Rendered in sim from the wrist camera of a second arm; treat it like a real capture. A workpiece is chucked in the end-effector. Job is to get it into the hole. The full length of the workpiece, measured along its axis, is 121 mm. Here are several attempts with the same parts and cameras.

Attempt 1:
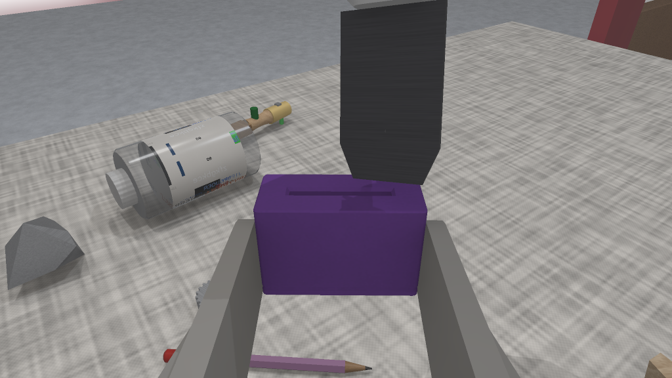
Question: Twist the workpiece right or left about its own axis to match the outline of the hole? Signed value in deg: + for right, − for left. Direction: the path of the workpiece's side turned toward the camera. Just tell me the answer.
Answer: 30
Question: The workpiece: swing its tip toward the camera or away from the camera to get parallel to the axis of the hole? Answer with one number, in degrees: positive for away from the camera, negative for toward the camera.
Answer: 21
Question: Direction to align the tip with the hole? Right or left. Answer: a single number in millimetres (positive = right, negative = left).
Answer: -10.7
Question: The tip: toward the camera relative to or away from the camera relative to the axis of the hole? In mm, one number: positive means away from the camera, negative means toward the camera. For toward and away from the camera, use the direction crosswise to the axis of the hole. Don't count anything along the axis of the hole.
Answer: -4.9

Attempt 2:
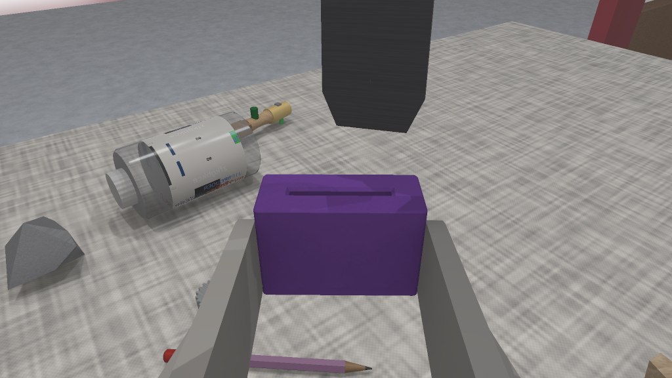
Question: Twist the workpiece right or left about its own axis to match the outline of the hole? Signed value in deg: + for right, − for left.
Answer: 18
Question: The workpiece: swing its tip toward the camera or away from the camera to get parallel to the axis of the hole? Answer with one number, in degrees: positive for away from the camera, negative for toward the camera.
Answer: 5
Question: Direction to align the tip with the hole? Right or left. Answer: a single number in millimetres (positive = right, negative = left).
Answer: -6.9
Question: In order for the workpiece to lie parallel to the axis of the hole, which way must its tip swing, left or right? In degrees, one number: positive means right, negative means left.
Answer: 0
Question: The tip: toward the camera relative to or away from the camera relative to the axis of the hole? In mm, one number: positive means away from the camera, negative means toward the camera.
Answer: 4.6

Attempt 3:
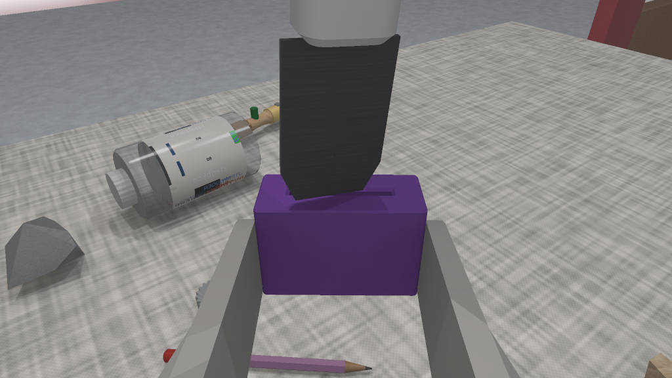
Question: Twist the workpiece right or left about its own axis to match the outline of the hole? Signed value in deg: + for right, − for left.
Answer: -20
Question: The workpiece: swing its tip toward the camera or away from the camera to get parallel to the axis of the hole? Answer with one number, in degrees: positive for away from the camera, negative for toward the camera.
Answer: -5
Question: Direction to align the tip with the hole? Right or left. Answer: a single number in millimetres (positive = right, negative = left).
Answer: 2.6
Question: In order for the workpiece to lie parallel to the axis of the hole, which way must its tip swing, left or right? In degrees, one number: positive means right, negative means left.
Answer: 4
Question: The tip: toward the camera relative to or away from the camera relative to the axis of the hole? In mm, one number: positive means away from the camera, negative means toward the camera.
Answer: -2.6
